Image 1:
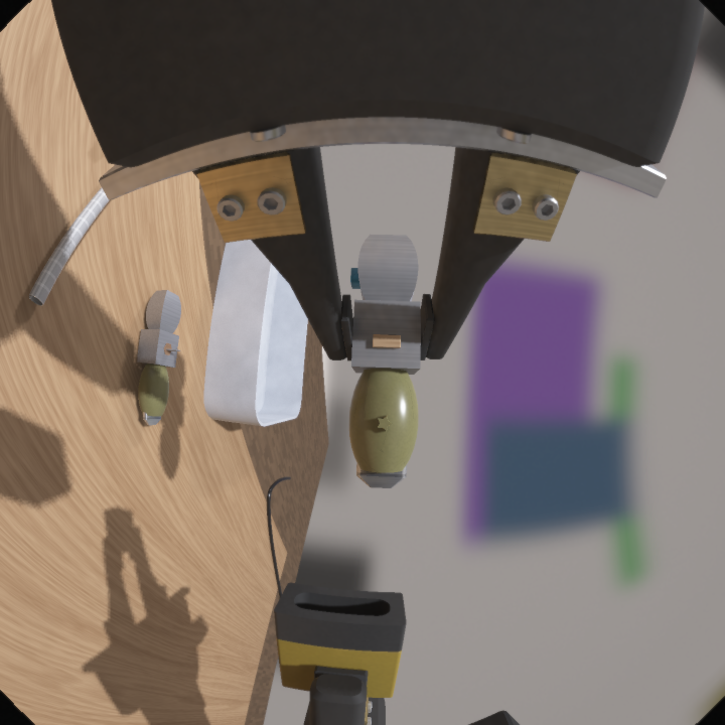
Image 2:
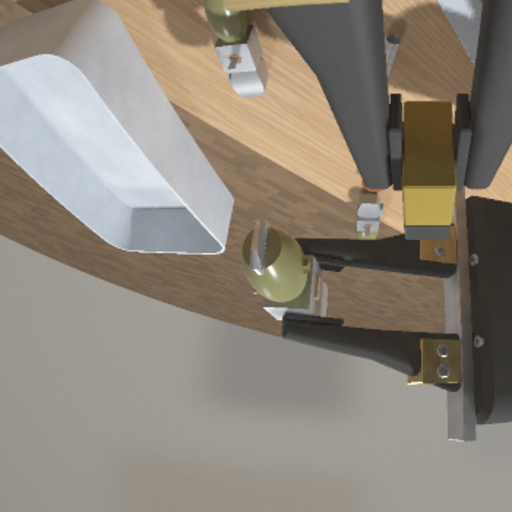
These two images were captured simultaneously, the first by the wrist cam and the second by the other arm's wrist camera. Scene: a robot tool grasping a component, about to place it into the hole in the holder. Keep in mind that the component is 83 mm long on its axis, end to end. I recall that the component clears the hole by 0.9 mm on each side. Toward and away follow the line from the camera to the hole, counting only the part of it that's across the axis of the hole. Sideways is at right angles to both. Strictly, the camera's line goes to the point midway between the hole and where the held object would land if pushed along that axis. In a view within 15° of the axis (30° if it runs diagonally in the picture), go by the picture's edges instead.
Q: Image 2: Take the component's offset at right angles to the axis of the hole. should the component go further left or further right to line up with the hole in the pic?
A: further right

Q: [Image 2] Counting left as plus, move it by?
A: -46.4 mm

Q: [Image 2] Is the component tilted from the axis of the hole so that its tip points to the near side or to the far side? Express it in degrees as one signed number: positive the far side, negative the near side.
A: -1

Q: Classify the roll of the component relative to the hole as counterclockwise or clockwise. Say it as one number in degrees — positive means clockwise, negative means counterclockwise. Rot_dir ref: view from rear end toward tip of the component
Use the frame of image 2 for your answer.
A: 1

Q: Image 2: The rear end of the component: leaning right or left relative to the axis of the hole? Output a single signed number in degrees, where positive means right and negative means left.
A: 0
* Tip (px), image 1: (380, 487)
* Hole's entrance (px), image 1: (341, 604)
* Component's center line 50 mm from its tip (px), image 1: (386, 331)
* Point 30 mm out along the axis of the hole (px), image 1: (349, 451)
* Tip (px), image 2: (255, 238)
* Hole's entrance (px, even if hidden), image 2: (426, 198)
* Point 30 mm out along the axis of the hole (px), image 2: (424, 246)
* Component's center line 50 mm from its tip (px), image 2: (296, 291)
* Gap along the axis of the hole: 11.1 mm
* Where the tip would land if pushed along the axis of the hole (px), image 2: (242, 220)
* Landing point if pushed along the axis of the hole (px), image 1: (378, 519)
